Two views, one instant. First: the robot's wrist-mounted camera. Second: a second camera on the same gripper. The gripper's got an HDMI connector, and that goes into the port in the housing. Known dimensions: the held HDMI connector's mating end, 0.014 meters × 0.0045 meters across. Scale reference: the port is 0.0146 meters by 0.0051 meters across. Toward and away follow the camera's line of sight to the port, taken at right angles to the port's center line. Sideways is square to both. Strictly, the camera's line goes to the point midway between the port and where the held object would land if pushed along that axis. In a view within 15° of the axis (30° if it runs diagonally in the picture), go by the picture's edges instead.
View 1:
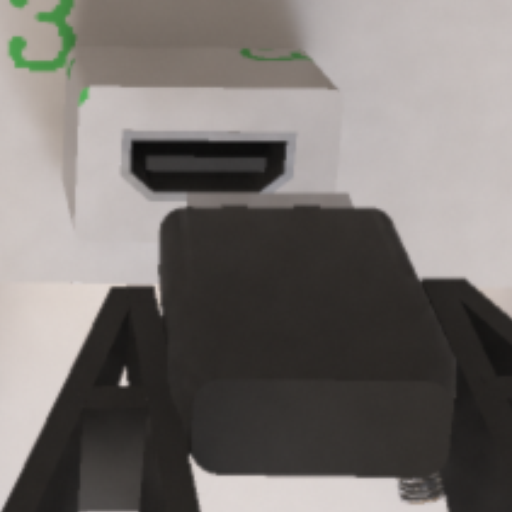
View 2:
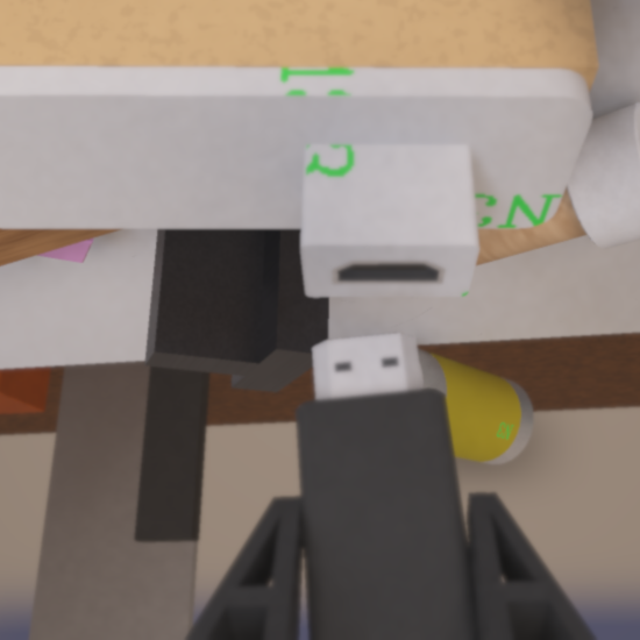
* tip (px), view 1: (266, 216)
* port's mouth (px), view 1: (207, 166)
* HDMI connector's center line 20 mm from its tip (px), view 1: (286, 297)
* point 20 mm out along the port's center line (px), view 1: (240, 233)
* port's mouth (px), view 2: (388, 272)
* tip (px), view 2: (363, 342)
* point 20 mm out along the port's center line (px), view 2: (391, 403)
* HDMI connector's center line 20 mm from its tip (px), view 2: (379, 487)
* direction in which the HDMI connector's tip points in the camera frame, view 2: [-0.10, -0.87, 0.48]
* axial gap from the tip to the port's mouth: 1.2 cm
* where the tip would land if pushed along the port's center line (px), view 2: (363, 268)
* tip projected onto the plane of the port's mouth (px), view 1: (244, 179)

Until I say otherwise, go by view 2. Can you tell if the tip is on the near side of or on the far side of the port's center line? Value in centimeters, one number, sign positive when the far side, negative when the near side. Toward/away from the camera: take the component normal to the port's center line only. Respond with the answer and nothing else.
-0.1

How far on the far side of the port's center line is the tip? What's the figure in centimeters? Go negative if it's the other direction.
-0.1

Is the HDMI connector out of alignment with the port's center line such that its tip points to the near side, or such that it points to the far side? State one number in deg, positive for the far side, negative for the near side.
1

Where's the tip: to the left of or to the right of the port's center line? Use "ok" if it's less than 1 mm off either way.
left

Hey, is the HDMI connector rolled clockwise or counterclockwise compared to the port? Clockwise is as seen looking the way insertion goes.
counterclockwise

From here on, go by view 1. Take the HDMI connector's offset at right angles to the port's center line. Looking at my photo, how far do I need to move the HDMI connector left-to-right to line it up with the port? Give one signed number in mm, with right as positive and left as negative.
-3 mm
